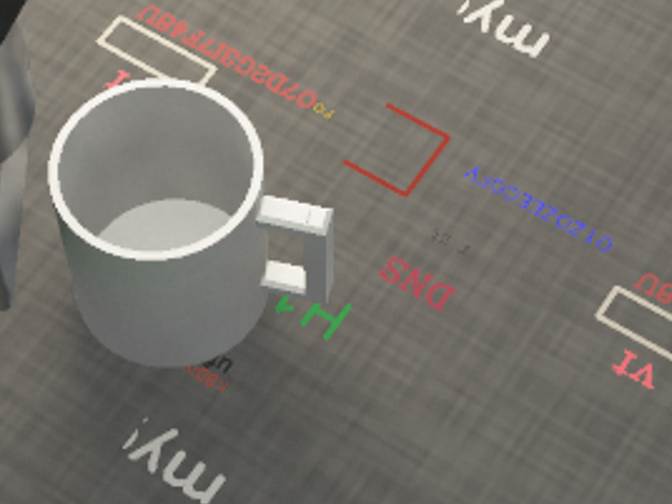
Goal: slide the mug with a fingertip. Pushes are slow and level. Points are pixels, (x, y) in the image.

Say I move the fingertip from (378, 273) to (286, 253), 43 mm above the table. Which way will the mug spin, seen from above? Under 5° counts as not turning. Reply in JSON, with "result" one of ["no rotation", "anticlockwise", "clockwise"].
{"result": "no rotation"}
